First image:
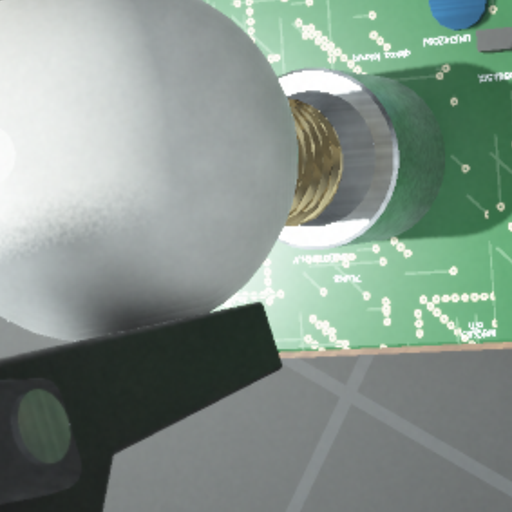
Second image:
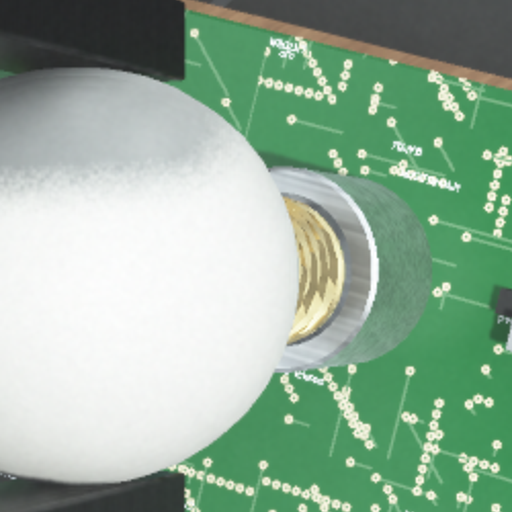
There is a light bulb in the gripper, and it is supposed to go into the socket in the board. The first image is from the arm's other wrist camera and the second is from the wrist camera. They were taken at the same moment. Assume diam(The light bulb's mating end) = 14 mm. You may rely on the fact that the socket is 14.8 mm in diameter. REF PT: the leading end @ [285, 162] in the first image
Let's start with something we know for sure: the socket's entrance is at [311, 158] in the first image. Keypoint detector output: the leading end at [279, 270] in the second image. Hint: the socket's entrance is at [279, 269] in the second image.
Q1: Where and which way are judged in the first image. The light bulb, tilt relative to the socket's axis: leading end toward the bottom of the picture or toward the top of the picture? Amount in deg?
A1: down, 1 deg

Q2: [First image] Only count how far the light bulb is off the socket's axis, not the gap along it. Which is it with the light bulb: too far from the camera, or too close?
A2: Too far from the camera, 1.5 mm.

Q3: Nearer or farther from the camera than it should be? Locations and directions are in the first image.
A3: farther

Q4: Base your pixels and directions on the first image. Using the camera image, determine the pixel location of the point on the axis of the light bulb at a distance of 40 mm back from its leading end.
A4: [49, 157]

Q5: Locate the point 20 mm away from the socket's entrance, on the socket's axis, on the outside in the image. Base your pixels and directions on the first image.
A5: [219, 159]

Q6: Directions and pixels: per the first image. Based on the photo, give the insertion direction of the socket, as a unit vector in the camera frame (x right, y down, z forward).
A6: [0.23, 0.00, 0.97]

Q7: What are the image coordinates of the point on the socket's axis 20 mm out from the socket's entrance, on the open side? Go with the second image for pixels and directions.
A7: [172, 268]

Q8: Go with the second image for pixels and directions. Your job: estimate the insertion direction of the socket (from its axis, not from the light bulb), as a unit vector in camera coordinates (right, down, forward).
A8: [0.24, 0.00, 0.97]

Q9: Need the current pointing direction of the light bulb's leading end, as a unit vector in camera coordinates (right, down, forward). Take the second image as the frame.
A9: [0.23, -0.02, 0.97]

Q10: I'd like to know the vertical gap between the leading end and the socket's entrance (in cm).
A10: 0.32 cm

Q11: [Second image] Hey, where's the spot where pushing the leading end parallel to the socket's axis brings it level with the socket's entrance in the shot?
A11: [294, 270]

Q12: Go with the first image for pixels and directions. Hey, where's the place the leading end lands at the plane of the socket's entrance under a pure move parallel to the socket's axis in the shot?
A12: [299, 162]

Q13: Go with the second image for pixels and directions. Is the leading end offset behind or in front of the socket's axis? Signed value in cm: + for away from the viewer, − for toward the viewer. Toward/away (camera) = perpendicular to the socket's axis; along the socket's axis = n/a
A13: -0.15
